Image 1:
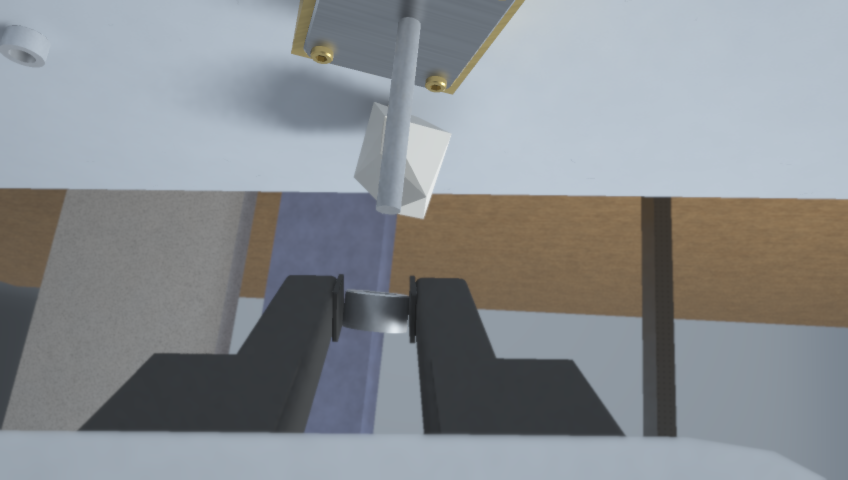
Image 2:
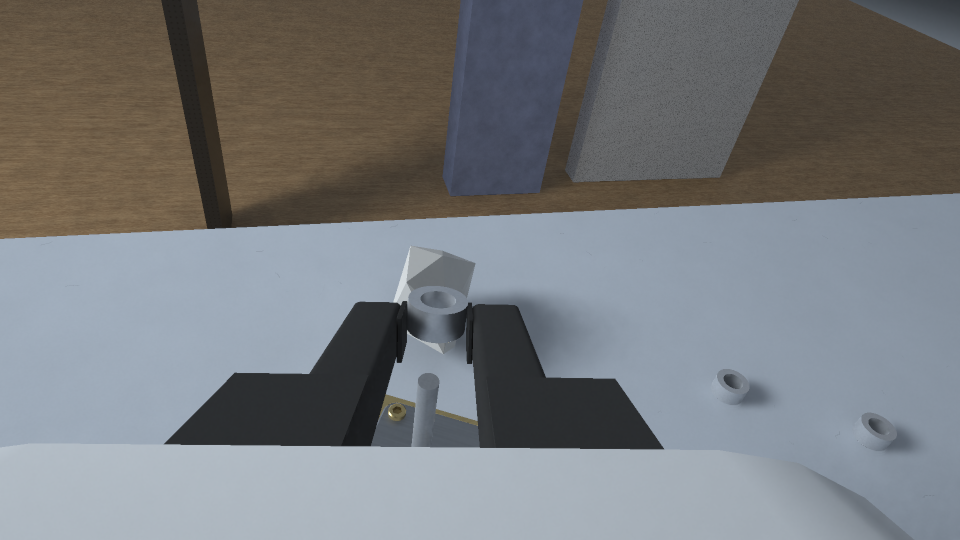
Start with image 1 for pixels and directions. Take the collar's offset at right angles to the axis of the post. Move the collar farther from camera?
No

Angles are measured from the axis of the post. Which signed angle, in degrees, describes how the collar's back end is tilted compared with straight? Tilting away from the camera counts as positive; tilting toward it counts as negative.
+14.7°

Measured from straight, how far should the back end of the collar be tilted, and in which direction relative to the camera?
14.7°, toward the camera

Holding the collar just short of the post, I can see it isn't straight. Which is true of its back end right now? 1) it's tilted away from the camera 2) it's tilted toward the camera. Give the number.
1
